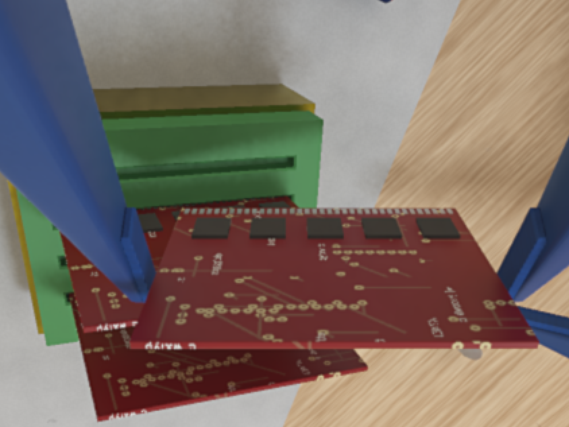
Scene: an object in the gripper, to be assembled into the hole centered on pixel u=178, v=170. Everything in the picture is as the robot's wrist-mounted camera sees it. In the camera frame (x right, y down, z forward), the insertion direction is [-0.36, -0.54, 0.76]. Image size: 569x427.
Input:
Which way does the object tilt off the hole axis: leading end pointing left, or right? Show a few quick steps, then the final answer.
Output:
Leading end at (318, 210)
50 mm back along its center line: (328, 295)
If it were straight, that would be at (412, 295)
The difference has a component of 78.8 px left
At about 4.38 px/mm, that's 78.8 / 4.38 = 18.0 mm
Its tail end leans asin(18.0 / 50) = 21° that way, so its leading end points right
=> right

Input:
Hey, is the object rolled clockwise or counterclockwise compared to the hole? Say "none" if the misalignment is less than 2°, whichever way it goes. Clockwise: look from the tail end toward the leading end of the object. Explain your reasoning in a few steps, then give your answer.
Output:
Across its leading end, its midline runs from (187, 210) to (449, 210)
Matched to the hole, that would run from (187, 205) to (448, 216)
So it's rolled about 3° counterclockwise
=> counterclockwise

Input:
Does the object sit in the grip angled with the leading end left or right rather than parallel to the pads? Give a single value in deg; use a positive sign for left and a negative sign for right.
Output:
0

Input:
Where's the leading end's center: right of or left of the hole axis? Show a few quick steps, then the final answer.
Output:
Leading end at (318, 210), hole at (178, 170)
Gap along the axis ≈ 39.7 mm
Pushed straight in, it lands at (268, 165)
Its miss has a component of 90.5 px right
Scale that way ≈ 3.13 px/mm
Offset = 90.5 / 3.13 = 28.9 mm
=> right
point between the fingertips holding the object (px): (326, 290)
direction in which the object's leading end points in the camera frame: [0.00, -0.55, 0.84]
